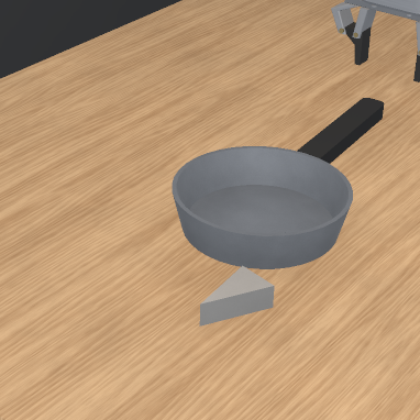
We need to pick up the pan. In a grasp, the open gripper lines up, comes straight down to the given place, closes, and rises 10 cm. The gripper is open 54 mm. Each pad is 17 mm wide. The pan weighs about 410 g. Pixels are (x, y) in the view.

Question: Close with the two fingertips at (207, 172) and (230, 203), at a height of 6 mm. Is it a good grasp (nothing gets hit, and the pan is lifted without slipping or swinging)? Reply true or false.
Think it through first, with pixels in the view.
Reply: Way in: clear.
The fingers overlap it by 28 mm from their tips.
Width at the pads: 16 mm
Once gripped, the pads press on it about 15° from head-on.
Weight: about 410 g
Center of mass: (269, 206), 60 mm horizontally from the middle of where it's gripped
That's more twist than the pads can resist.
Answer: false
